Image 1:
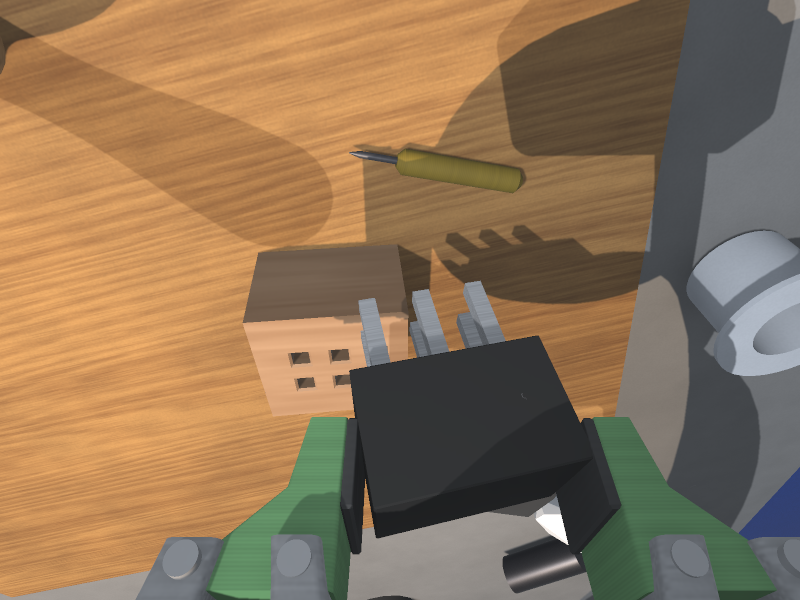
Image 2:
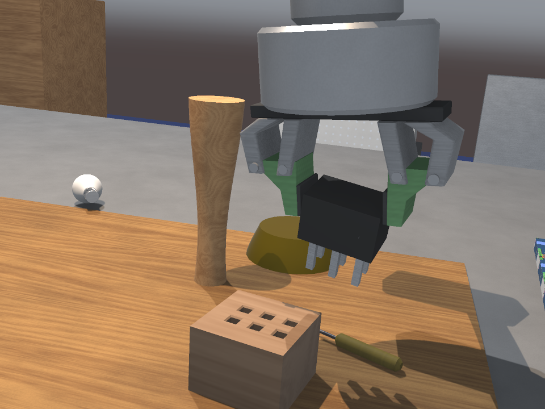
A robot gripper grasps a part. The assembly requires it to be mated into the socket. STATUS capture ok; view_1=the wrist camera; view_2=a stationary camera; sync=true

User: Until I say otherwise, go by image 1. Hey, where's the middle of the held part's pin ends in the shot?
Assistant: (418, 310)
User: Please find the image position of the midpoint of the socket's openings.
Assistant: (342, 369)
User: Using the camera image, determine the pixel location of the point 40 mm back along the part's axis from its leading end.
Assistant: (472, 486)
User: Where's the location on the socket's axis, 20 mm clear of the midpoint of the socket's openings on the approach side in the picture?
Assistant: (342, 424)
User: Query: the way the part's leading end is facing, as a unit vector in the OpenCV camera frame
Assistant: [-0.22, -0.79, 0.58]
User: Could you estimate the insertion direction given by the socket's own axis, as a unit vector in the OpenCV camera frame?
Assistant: [-0.10, -0.66, 0.74]
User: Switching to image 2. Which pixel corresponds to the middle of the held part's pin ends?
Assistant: (336, 269)
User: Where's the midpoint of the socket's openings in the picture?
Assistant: (262, 321)
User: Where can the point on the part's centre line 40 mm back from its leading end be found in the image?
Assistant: (349, 200)
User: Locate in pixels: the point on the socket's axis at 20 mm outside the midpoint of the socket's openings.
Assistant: (264, 281)
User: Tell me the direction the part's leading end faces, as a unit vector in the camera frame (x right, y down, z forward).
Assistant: [-0.08, 0.86, 0.50]
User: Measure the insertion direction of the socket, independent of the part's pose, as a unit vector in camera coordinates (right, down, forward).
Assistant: [-0.06, 0.96, 0.28]
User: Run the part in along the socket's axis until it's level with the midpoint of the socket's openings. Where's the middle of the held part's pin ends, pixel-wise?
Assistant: (333, 300)
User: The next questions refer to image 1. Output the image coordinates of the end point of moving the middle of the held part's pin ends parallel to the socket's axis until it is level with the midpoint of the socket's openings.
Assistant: (410, 265)
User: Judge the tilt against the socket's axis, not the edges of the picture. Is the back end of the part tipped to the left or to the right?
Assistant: right
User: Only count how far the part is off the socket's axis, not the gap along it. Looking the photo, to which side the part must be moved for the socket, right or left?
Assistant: Left
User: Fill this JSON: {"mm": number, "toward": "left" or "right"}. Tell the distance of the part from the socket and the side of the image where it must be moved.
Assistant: {"mm": 21.6, "toward": "left"}
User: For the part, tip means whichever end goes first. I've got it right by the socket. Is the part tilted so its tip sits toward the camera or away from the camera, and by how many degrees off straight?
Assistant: Tip toward the camera, 12°
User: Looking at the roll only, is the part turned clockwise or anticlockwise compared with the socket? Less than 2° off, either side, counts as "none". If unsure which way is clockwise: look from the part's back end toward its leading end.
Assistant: none
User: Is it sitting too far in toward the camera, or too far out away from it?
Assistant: Too far in toward the camera
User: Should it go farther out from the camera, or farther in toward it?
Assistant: Farther out from the camera, 39.0 mm.
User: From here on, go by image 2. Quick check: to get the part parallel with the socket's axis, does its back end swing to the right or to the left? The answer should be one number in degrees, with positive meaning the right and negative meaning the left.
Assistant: -3
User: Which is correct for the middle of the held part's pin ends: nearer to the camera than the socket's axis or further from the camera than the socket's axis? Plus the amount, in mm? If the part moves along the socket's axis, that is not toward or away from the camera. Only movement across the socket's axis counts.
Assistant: Further, 29.3 mm
